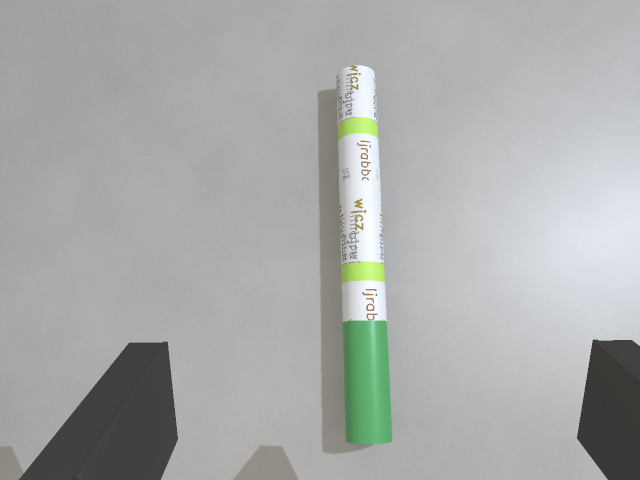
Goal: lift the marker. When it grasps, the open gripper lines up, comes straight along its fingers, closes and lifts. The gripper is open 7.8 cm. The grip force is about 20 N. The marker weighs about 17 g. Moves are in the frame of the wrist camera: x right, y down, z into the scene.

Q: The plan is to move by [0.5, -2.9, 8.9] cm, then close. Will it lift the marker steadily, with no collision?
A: Yes.

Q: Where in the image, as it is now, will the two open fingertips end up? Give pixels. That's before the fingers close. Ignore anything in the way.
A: [257, 240] and [466, 239]
